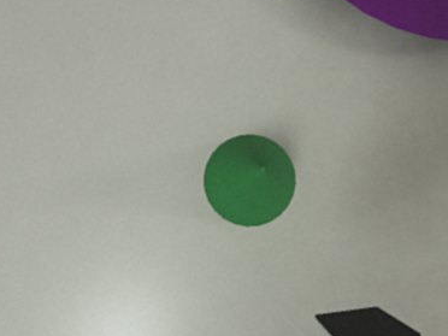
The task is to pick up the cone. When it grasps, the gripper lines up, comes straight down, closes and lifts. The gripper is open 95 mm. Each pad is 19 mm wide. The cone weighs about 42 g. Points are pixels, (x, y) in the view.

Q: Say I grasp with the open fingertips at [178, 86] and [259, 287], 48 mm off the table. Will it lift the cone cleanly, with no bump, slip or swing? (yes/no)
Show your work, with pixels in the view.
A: Way in: clear.
Between the pads: nothing. They close 3 mm to the side of it.
Answer: no
